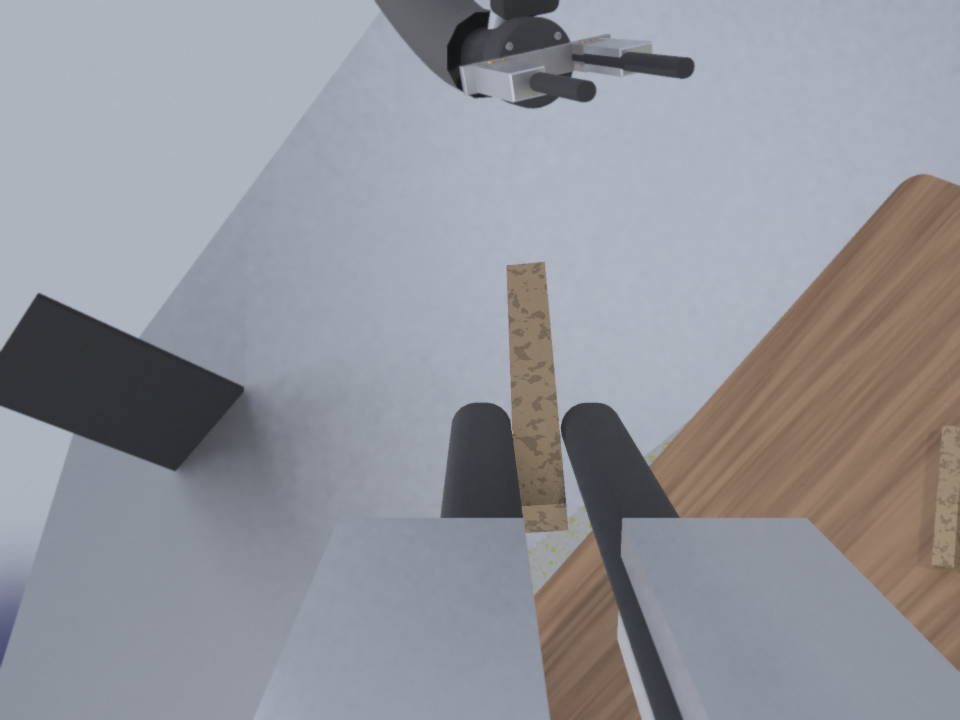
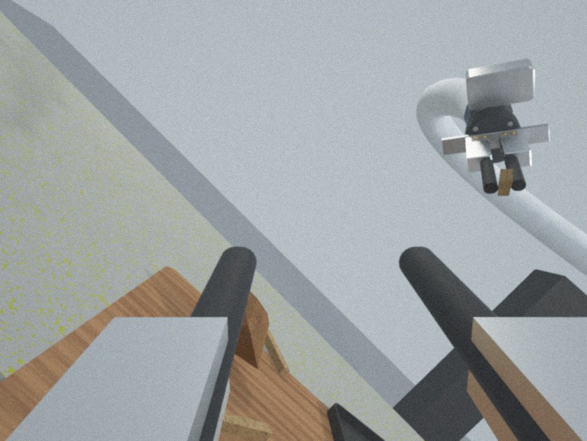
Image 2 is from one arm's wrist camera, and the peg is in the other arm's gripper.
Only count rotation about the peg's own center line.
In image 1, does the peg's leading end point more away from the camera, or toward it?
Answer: away

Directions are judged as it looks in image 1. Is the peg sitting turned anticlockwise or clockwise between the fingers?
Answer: anticlockwise

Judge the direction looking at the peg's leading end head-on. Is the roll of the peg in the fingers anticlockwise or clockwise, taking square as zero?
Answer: clockwise
